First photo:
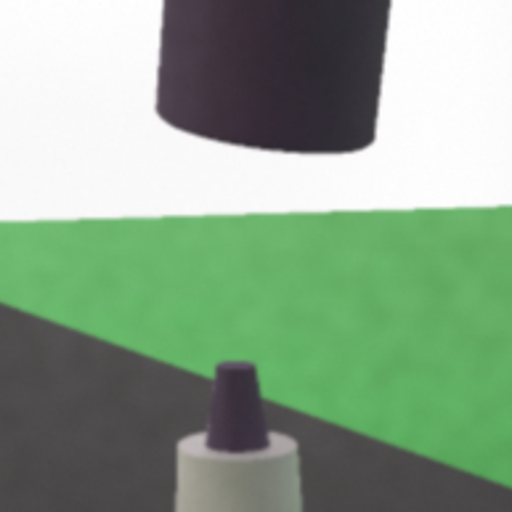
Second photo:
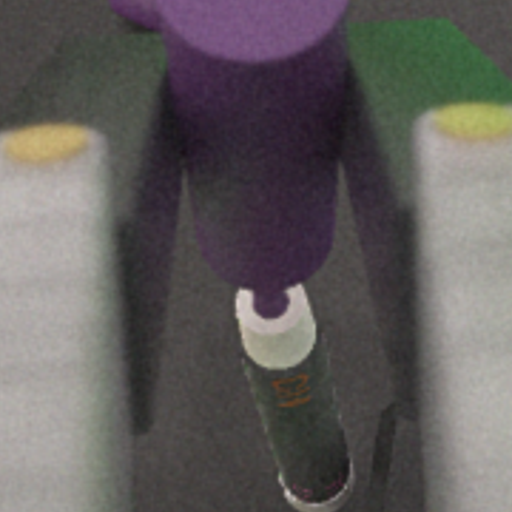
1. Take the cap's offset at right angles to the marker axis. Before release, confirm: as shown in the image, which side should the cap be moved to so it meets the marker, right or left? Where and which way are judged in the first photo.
Left
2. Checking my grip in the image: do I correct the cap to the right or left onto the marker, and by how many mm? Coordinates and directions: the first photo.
Left, 2 mm
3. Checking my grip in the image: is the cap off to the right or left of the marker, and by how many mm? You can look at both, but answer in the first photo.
Right, 2 mm
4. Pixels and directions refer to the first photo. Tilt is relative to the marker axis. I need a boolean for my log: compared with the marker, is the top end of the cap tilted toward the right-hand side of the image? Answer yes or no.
yes
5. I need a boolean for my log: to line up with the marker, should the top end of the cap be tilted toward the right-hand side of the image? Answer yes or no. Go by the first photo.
no
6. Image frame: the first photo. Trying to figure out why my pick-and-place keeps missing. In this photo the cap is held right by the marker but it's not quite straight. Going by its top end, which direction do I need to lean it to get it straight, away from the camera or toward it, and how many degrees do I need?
Away from the camera, 6.0°
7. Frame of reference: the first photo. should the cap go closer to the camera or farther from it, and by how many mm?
farther from the camera, 2 mm
